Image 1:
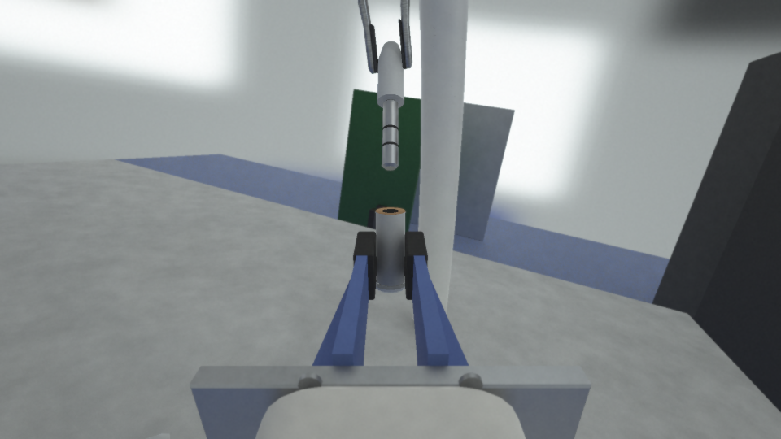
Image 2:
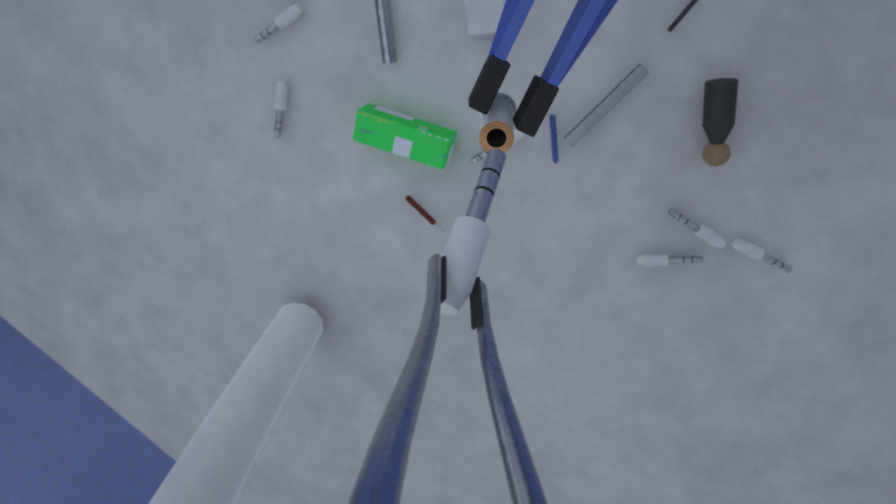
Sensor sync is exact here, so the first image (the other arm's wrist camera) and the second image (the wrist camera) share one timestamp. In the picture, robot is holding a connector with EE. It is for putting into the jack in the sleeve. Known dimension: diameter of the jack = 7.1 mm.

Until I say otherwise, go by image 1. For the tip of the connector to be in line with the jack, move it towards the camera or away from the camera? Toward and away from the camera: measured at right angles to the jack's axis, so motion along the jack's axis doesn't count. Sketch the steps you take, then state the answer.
Image 1: tip at (390, 168), jack at (390, 210)
Image 2: tip at (497, 153), jack at (496, 138)
Let g be the gap along the axis, d the offset away from image 1's camera, and s the offset to the right in image 1
s ≈ -0.2 mm
In image 1 it looks 17.0 mm out along the axis: 0.97 g + 0.24 d = 17.0
In image 2 it looks 4.9 mm out along the axis: 0.33 g + 0.86 d - 0.39 s = 4.9
Solving: g = 17.8 mm, d = -1.2 mm
=> away
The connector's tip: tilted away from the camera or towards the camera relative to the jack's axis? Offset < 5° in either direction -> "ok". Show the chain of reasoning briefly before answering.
If it were straight, the connector would be seen about 83° from end-on
It's seen about 113° from end-on
Its rear end leans 113 - 83 = 30° away from the camera, so its tip points towards the camera
=> towards
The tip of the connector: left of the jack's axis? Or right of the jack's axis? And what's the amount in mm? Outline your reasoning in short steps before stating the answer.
Tip at (390, 168), jack at (390, 210)
Gap along the axis ≈ 17.8 mm
Pushed straight in, it lands at (390, 211)
Its miss has a component of 0.4 px left
Scale that way ≈ 2.42 px/mm
Offset = 0.4 / 2.42 = 0.2 mm
=> left, 0.2 mm
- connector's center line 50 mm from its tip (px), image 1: (391, 61)
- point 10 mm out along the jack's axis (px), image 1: (390, 187)
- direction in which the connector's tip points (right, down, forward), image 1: [-0.01, 0.96, -0.26]
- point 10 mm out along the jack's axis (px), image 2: (495, 147)
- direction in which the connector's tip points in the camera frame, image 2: [0.30, -0.83, 0.48]
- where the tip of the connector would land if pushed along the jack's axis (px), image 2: (498, 135)
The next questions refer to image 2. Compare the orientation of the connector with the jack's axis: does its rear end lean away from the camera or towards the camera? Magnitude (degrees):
away, 28°
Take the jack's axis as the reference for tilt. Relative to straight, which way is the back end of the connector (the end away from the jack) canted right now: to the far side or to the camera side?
Far side
